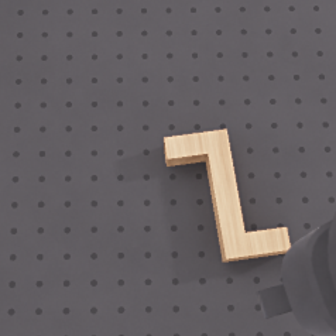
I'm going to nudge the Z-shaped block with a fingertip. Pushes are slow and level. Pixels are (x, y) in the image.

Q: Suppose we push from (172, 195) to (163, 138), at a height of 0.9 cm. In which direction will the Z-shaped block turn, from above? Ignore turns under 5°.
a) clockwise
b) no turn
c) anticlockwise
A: a
